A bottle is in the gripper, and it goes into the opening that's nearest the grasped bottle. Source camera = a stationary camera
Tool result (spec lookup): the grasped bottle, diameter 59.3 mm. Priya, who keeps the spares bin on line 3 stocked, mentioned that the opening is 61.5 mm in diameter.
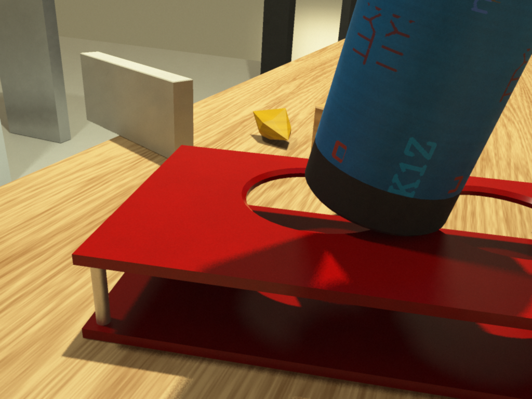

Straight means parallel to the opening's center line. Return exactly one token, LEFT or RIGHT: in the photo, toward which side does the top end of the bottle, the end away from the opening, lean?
RIGHT
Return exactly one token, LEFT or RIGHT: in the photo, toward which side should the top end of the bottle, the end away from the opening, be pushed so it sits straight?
LEFT
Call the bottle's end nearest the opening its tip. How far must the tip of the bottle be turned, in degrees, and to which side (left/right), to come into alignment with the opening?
10.7 degrees, right
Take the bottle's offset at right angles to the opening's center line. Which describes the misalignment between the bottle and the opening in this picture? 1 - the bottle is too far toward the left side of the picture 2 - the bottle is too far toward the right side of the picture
2
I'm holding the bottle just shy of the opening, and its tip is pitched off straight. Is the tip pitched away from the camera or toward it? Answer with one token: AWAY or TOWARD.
AWAY
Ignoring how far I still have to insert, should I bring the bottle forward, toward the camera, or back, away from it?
I should bring it back.
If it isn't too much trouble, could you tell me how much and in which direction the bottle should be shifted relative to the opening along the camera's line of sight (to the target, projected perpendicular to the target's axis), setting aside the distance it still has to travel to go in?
3.6 mm away from the camera
